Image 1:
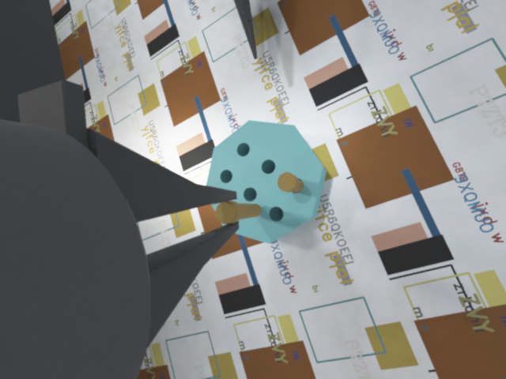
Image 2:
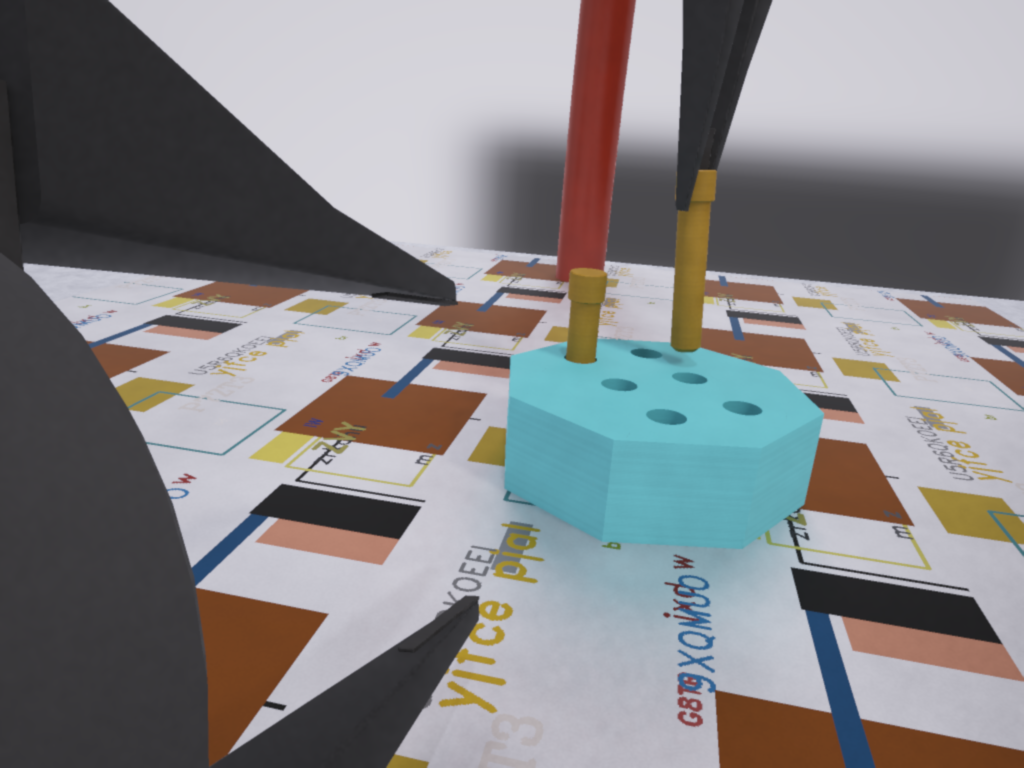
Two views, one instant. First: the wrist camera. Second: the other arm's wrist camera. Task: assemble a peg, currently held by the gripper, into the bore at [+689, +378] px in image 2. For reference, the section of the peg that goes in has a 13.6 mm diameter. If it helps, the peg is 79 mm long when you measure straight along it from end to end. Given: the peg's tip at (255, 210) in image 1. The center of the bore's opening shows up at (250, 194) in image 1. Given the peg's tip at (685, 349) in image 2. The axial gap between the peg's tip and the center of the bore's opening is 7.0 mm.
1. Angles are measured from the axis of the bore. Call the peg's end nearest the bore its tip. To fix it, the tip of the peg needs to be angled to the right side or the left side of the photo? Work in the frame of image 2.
It needs to be angled to the left side.

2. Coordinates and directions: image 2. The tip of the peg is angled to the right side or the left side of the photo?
It is angled to the right side.

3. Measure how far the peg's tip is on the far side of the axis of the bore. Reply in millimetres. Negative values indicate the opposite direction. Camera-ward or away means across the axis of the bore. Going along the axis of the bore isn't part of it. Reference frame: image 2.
18.6

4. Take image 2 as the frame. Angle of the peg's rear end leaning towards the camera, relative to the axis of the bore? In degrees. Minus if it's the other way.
-1.4
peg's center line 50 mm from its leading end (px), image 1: (239, 211)
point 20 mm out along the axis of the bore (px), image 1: (242, 193)
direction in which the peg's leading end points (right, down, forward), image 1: [0.28, 0.07, 0.96]
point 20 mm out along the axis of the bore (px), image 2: (696, 334)
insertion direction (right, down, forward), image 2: [-0.06, 0.94, 0.35]
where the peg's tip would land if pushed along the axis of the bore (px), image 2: (683, 364)
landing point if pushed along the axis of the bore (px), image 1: (258, 210)

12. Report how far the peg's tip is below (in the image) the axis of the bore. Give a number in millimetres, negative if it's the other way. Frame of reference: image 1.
16.4

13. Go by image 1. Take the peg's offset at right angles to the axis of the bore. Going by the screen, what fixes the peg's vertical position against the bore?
Bring it higher
